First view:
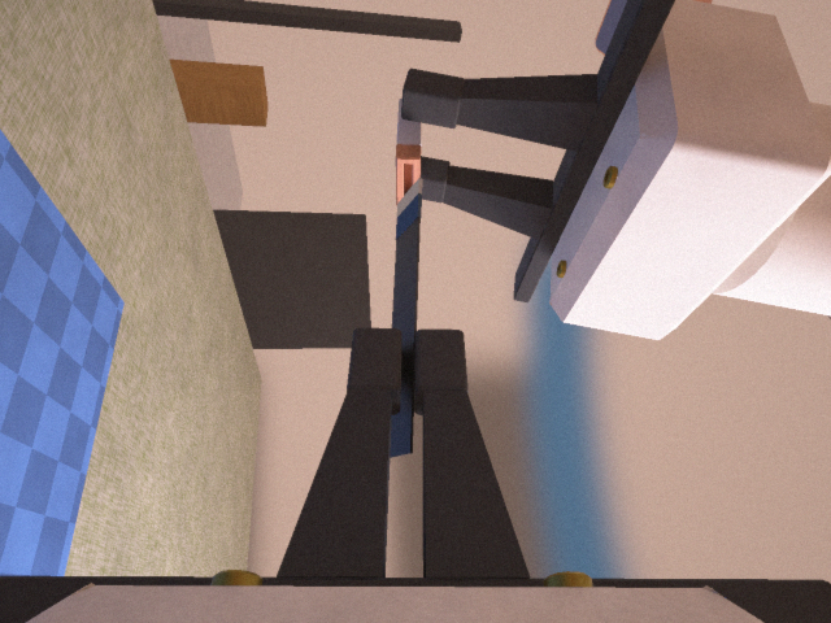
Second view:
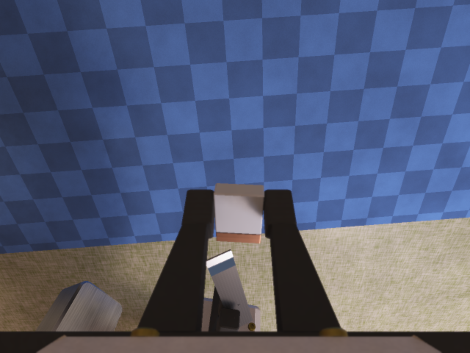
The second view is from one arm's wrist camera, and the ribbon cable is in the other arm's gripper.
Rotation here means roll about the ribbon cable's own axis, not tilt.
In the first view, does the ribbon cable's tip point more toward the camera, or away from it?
away

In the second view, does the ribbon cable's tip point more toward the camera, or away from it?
toward

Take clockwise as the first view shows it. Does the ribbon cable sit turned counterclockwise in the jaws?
no

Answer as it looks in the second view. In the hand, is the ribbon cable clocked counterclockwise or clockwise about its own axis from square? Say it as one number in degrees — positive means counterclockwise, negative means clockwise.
25

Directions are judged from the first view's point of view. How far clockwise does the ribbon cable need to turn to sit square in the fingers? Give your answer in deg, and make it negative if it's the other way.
-25
